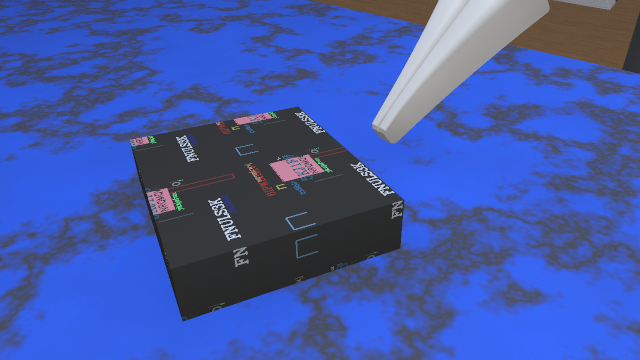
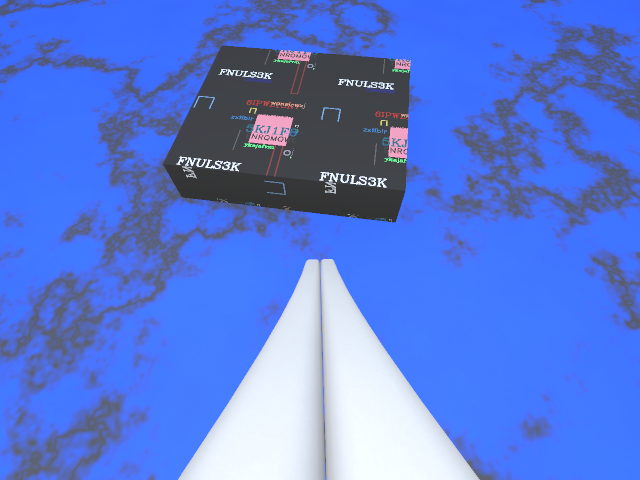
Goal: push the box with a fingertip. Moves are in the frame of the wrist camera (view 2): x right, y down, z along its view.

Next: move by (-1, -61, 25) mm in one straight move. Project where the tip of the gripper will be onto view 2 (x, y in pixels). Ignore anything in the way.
(318, 148)

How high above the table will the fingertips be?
21 mm

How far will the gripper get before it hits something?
About 36 mm
